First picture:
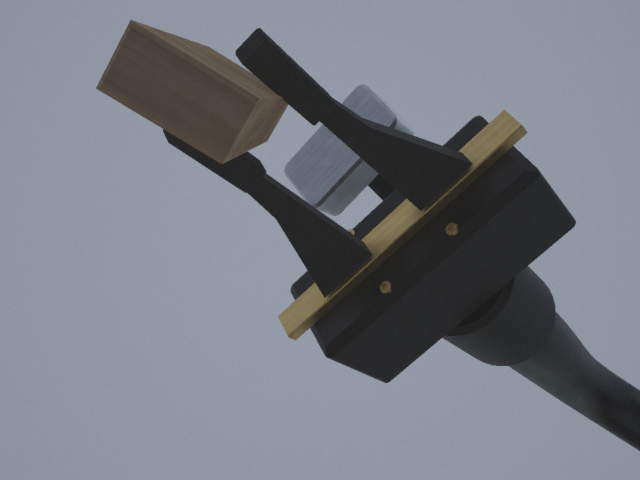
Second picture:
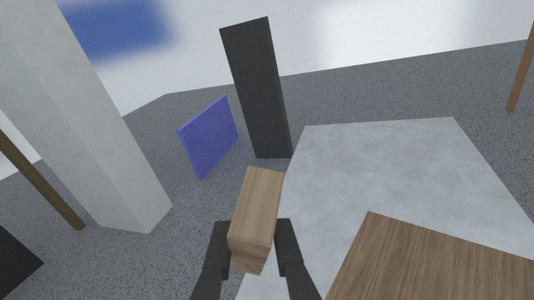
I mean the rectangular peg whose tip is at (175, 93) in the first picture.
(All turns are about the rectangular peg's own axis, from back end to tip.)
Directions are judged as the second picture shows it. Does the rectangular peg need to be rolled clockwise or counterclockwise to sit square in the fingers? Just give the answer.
counterclockwise

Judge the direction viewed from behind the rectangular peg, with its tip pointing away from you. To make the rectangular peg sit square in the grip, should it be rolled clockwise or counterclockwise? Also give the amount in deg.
counterclockwise, 15°
